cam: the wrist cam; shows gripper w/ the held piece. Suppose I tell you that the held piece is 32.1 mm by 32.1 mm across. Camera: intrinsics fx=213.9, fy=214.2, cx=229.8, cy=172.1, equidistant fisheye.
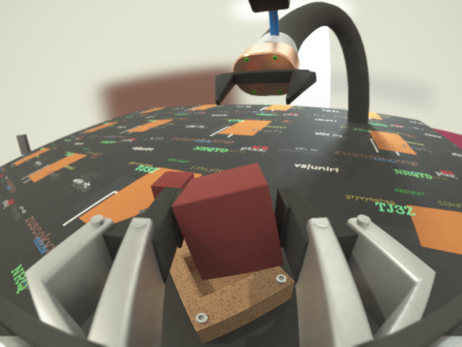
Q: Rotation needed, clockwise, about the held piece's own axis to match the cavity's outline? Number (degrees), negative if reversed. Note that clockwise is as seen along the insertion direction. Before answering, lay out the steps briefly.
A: Across its bottom, its midline runs from [208, 257] to [276, 243]
Matched to the cavity, that would run from [210, 266] to [270, 235]
So it's rolled about 28° clockwise
Answer: -28

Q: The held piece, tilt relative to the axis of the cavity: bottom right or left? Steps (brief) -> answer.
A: Bottom at [241, 250]
30 mm back along its center line: [223, 189]
If it were straight, that would be at [238, 193]
The difference has a component of 12.8 px left
At about 2.65 px/mm, that's 12.8 / 2.65 = 4.8 mm
Its rear end leans asin(4.8 / 30) = 9° that way, so its bottom points right
Answer: Right

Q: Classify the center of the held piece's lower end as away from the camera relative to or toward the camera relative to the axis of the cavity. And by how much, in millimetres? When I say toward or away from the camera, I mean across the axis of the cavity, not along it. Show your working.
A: Bottom at [241, 250], cavity at [217, 264]
Gap along the axis ≈ 32.1 mm
Pushed straight in, it lands at [244, 289]
Its miss has a component of 28.8 px toward the camera
Scale that way ≈ 1.33 px/mm
Offset = 28.8 / 1.33 = 21.7 mm
Answer: Toward, 21.7 mm

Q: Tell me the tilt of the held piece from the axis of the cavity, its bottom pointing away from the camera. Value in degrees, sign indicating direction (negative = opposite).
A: -12

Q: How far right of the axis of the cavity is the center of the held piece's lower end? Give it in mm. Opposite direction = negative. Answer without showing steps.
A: 13.4

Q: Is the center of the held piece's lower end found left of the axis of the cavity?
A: No

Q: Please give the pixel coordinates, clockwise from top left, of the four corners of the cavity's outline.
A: [182, 256], [228, 238], [255, 271], [202, 295]

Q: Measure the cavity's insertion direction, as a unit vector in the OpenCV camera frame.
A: [0.07, 0.90, 0.43]

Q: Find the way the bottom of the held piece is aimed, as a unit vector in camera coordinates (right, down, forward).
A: [0.25, 0.94, 0.23]

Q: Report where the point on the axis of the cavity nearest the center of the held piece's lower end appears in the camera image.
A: [210, 224]

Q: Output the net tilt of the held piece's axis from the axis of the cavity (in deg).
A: 15 degrees
